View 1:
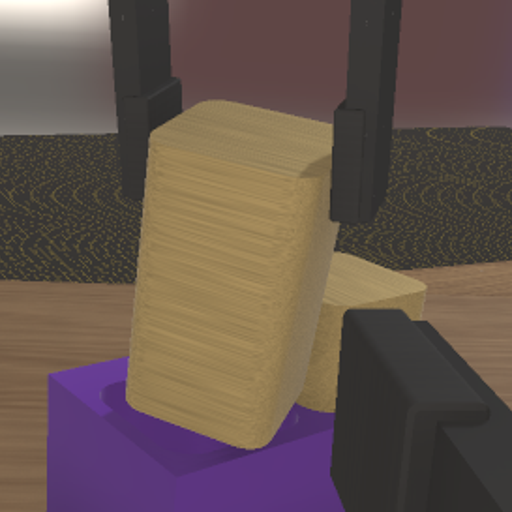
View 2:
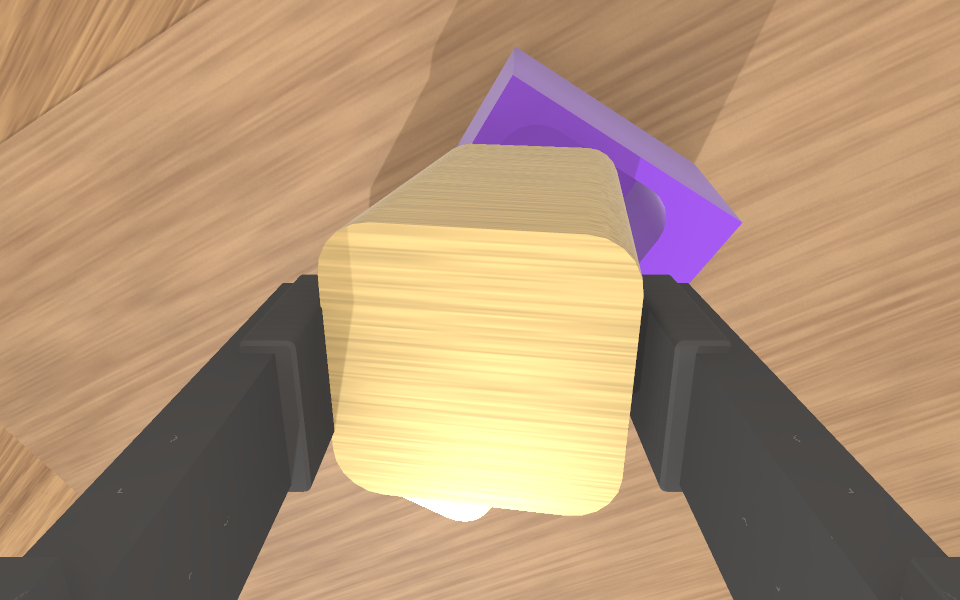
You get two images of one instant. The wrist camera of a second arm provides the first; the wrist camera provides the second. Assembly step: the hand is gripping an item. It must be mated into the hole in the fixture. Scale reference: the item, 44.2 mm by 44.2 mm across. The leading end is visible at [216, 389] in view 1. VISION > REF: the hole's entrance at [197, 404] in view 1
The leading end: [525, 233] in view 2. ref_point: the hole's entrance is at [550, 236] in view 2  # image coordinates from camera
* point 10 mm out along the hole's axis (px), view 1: [200, 375]
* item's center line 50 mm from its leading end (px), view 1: [240, 236]
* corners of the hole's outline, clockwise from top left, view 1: [86, 389], [212, 359], [313, 420], [179, 461]
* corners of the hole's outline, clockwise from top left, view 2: [523, 108], [682, 209], [574, 343], [427, 262]
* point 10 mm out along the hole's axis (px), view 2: [552, 252]
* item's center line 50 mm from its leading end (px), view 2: [499, 305]
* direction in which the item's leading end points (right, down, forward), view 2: [0.15, -0.36, 0.92]
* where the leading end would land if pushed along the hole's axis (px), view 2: [525, 220]
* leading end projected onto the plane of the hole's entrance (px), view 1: [214, 416]

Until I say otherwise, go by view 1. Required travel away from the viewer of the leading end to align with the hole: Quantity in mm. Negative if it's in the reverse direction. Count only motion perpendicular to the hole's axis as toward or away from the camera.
6.7

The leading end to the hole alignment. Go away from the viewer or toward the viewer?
away

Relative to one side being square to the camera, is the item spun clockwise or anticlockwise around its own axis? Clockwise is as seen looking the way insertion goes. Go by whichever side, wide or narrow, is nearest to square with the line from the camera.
clockwise

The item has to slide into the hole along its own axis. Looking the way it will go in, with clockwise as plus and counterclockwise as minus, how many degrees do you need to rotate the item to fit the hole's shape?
+31°

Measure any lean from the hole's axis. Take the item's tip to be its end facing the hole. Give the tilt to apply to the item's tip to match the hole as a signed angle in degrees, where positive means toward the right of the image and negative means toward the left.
+3°

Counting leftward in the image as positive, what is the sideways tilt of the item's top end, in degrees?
-3°

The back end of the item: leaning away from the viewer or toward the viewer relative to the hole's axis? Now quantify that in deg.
toward, 9°

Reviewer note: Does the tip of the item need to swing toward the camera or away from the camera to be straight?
The tip needs to swing 9° toward the camera.
